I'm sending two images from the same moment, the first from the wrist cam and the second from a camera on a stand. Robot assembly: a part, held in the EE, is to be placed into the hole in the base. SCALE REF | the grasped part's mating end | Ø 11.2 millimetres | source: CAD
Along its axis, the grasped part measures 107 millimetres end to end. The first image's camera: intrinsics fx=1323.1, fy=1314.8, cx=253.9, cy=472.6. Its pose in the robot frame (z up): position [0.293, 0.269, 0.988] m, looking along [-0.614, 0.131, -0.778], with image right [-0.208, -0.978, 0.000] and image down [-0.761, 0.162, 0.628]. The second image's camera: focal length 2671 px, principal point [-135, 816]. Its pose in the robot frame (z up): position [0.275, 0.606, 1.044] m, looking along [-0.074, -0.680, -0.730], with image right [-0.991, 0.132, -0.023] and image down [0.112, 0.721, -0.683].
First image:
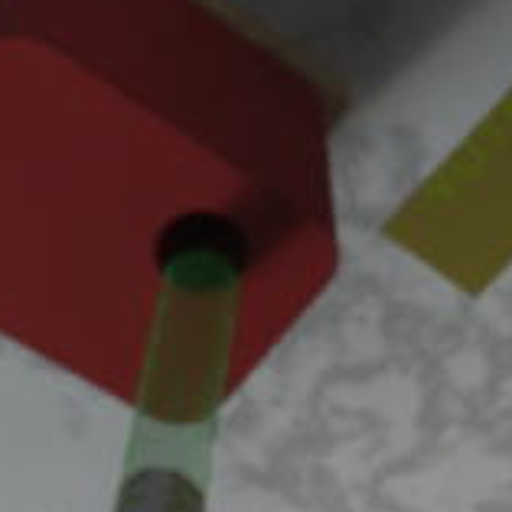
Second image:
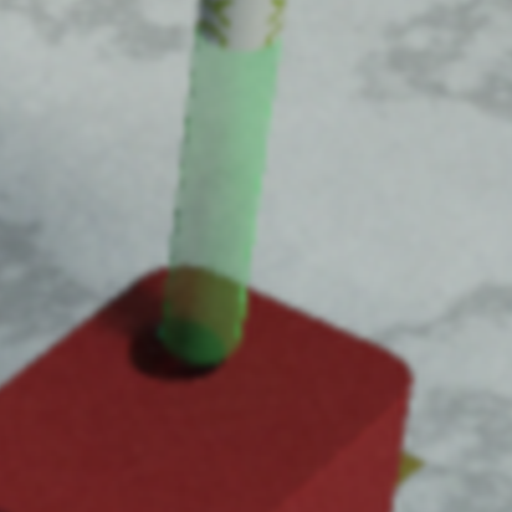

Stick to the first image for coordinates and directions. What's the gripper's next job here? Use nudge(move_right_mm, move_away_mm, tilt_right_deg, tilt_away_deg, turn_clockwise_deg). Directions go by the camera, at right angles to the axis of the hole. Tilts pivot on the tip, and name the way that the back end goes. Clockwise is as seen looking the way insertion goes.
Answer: nudge(-0.3, -3.5, 4, -2, 0)
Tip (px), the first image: [202, 277]
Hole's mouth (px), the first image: [202, 251]
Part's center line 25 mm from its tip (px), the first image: [185, 371]
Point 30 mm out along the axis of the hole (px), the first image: [195, 358]
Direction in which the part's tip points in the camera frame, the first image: [0.07, -0.65, 0.76]
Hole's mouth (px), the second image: [174, 349]
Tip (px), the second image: [199, 340]
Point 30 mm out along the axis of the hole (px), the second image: [187, 172]
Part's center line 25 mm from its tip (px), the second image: [217, 200]
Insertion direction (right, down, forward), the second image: [0.02, 0.68, 0.73]
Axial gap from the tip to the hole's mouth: 1.8 mm
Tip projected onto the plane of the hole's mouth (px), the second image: [198, 350]
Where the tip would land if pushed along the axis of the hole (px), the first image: [202, 271]
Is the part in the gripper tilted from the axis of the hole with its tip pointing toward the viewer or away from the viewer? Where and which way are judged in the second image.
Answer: Away
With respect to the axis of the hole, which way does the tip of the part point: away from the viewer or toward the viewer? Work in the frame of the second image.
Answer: Away
